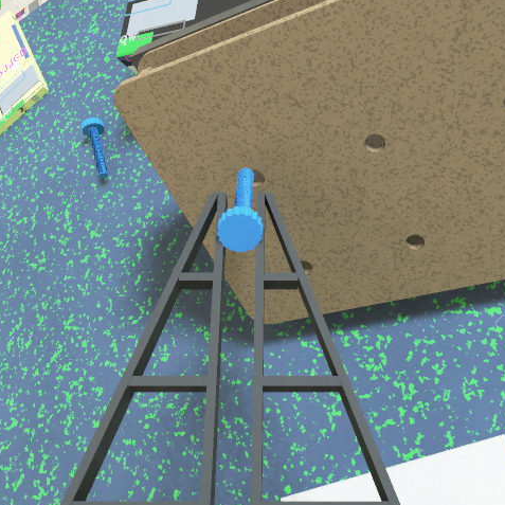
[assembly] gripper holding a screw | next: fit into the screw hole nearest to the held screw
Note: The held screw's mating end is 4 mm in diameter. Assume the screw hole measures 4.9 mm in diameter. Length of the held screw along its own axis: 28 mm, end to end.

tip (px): (246, 174)
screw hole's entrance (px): (255, 178)
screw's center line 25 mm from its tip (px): (240, 224)
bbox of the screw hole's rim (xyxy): [245, 170, 264, 185]
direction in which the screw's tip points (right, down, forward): [0.00, -0.46, 0.89]
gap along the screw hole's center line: 1.7 mm
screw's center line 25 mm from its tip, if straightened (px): (223, 238)
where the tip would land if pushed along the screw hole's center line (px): (247, 171)

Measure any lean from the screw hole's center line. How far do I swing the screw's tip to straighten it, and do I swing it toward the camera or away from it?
11°, toward the camera

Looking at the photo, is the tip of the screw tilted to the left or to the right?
To the left.

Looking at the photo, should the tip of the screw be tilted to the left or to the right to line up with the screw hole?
To the right.

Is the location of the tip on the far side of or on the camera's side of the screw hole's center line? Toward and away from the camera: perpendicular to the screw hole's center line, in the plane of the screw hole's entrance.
camera's side

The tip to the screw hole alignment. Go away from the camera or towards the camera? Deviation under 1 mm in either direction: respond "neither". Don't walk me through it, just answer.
away
